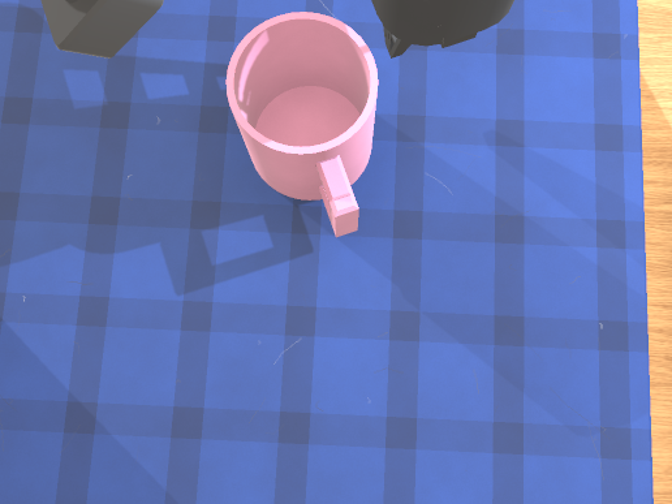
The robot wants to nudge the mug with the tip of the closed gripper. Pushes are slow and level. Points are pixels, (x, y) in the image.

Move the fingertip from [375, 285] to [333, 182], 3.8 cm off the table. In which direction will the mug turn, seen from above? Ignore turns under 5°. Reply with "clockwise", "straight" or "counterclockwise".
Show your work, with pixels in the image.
In the image, it goes mostly up.
The center of mass is at [311, 128].
The push's line passes through the center of mass.
Pushing up, through the center of mass, slides it with almost no turn.
Answer: straight
